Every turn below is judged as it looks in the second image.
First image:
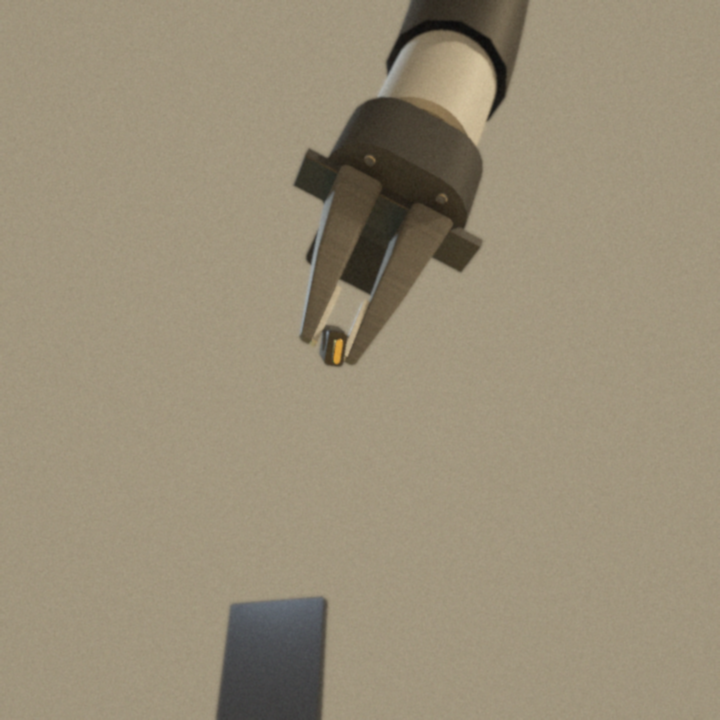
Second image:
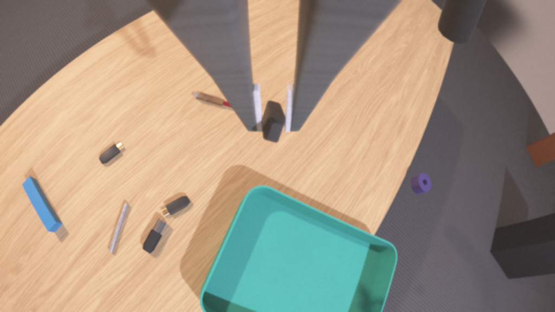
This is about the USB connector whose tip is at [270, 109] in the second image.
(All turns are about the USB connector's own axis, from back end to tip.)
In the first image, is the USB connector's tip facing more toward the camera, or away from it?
Toward
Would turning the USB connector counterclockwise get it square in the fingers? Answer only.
Yes
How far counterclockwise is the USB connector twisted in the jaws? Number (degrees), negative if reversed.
-18
